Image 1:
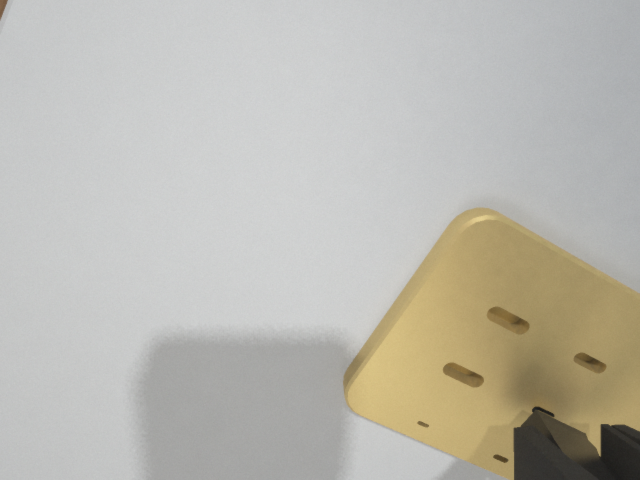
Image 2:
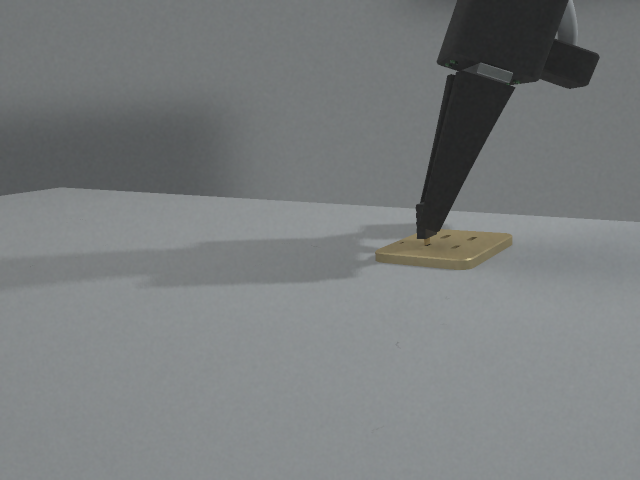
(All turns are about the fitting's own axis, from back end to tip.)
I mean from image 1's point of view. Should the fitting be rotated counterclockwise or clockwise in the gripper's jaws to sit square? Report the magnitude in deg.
29.9° counterclockwise

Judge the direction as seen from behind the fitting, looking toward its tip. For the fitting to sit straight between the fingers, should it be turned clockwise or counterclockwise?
Counterclockwise

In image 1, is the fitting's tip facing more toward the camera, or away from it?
Away
